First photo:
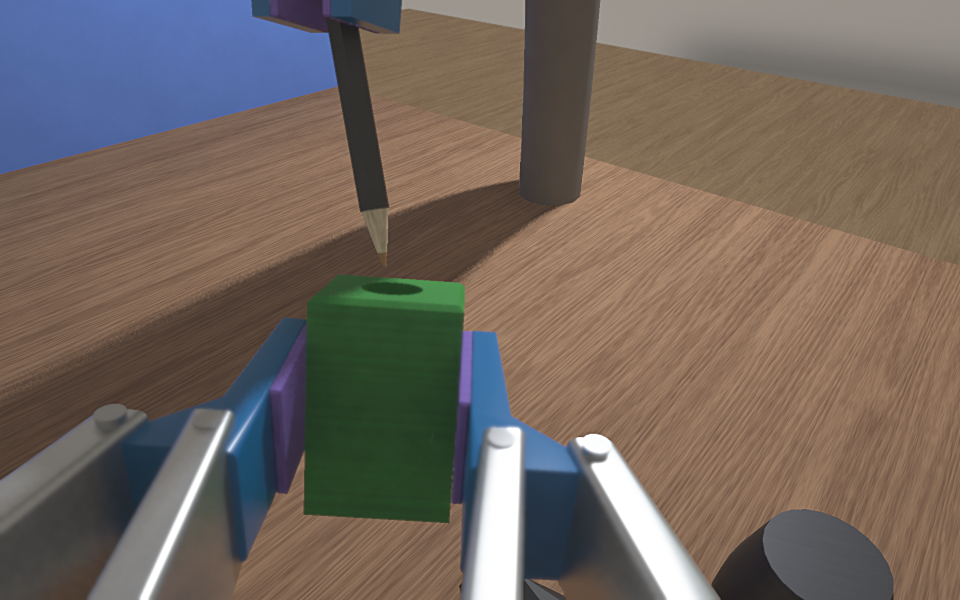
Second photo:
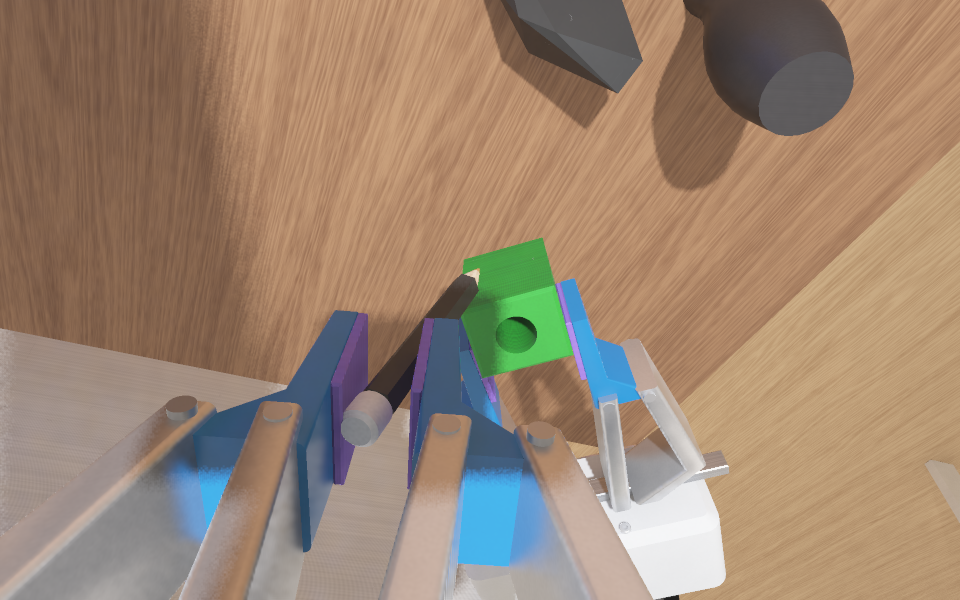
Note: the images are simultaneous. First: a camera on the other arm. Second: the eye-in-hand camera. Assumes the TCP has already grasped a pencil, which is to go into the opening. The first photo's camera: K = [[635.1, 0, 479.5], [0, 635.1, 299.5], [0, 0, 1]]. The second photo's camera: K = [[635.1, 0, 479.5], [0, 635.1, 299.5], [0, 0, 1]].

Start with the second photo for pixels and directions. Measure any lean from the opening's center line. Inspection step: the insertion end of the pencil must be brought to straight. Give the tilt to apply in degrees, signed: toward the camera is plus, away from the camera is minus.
2°
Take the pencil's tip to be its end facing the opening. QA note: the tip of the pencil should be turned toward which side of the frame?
Left
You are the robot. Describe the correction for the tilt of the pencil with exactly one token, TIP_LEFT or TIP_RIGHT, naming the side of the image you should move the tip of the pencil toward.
TIP_LEFT
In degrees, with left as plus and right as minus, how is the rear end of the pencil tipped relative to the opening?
+14°
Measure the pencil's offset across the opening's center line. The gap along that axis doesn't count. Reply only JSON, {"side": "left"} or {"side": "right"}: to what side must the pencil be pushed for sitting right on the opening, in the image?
{"side": "right"}
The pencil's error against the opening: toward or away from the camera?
Toward
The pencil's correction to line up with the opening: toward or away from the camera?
Away
